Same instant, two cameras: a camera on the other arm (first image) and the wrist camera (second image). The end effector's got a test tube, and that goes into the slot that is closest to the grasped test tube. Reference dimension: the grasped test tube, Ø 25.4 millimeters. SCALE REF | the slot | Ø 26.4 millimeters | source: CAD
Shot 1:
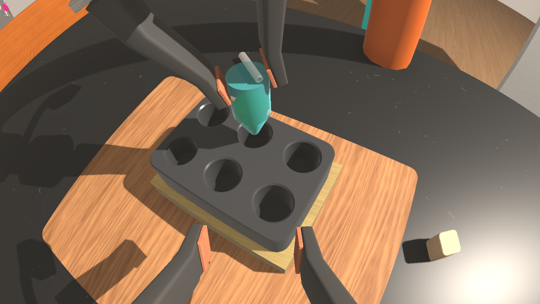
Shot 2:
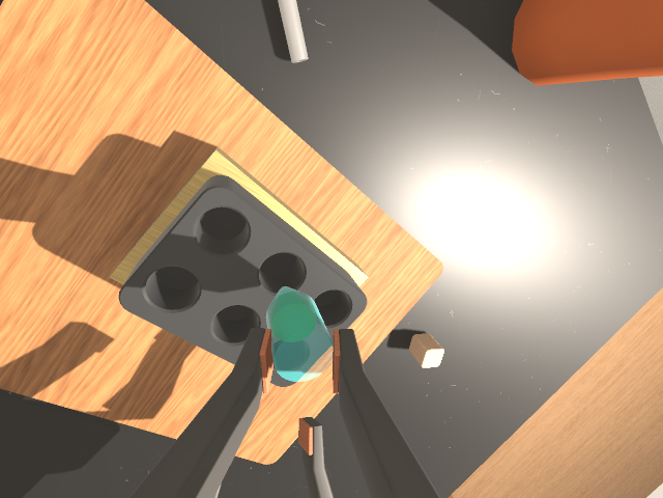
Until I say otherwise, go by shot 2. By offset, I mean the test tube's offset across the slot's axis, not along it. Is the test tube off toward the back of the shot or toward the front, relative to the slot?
Toward the back
